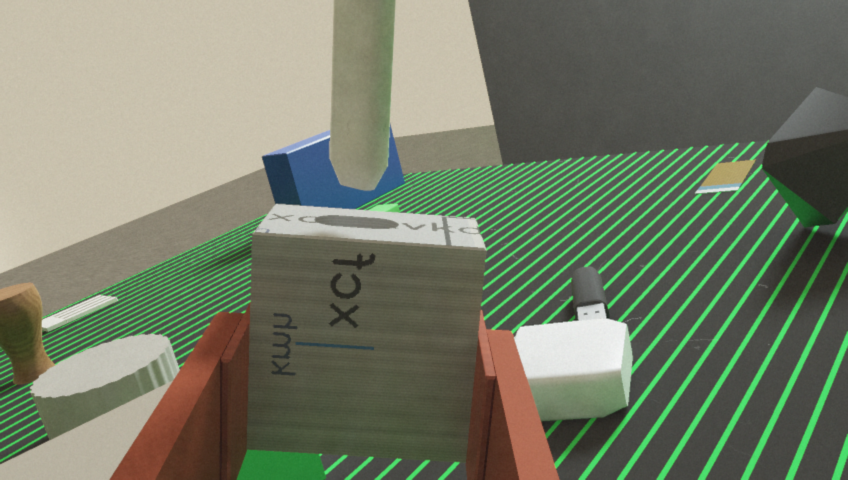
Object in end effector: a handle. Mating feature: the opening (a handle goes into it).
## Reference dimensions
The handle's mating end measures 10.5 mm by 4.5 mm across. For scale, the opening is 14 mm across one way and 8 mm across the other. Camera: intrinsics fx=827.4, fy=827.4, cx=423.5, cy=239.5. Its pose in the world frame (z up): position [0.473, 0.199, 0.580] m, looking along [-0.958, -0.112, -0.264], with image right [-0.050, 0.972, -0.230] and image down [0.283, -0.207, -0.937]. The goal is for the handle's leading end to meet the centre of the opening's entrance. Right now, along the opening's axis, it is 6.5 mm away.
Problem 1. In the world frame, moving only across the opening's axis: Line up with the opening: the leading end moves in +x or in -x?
-x

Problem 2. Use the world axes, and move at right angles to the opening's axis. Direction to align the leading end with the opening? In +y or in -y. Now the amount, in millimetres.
0.1 mm -y

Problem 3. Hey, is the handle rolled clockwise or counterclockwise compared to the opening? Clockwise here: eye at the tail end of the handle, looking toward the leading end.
clockwise

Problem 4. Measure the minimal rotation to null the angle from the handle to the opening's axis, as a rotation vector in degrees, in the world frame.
[-1, -4, 1]

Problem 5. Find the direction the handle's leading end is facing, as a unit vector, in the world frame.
[-0.03, -0.29, -0.96]

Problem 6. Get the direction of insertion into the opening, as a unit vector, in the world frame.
[0.04, -0.30, -0.95]

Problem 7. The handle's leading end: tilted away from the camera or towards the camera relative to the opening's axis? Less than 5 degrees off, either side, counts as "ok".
ok

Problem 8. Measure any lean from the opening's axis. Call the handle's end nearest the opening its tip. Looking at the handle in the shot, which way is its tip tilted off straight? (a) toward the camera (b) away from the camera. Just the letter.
b

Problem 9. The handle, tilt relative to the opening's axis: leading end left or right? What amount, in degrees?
1.0 degrees right

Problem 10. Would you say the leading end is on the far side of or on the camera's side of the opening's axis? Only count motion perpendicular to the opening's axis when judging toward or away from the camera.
camera's side

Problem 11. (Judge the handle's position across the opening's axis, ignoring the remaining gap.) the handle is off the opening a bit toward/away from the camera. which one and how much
toward, 2.9 mm

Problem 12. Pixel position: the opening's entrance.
[356, 221]

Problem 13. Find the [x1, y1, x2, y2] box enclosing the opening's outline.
[314, 215, 398, 229]

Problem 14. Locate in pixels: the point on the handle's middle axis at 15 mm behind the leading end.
[360, 91]

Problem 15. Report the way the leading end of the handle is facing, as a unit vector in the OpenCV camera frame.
[-0.06, 0.95, 0.31]

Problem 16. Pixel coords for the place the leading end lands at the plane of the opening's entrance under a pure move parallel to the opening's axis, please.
[355, 225]
